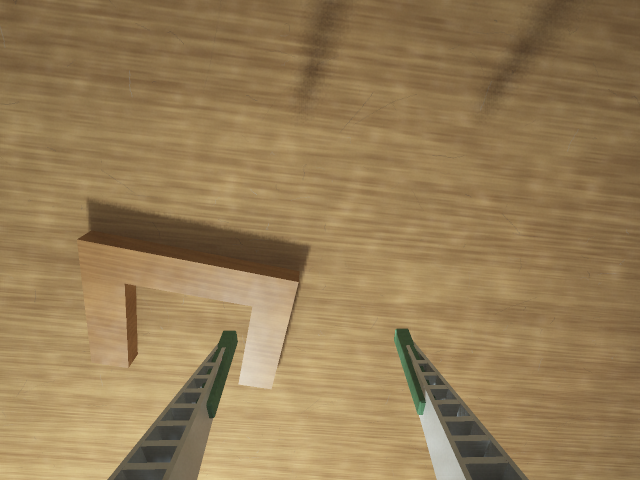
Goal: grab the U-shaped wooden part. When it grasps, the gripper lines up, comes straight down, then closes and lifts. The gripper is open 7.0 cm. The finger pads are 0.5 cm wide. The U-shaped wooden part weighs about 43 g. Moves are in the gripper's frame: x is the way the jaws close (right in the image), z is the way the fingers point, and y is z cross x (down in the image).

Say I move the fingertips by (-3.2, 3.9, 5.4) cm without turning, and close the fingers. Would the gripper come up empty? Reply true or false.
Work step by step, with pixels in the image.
Open fingertips: (214, 322) and (320, 321)
Their height above the table: 0.2 cm
Way in: clear.
The fingers overlap it by 0.9 cm from their tips.
Width at the pads: 2.4 cm
Once gripped, the pads press on it about 15° from head-on.
Weight: about 43 g
Center of mass: (192, 306), 4.8 cm horizontally from the middle of where it's gripped
The pads can hold that.
Answer: false

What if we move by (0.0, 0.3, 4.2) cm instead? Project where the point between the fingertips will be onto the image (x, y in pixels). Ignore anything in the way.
(315, 285)

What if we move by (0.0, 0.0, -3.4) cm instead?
(316, 407)

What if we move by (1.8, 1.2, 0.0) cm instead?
(356, 354)

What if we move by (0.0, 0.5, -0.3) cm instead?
(316, 349)

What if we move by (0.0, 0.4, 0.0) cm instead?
(316, 342)

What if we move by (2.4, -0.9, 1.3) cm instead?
(365, 299)

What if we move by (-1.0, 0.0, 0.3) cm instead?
(295, 331)
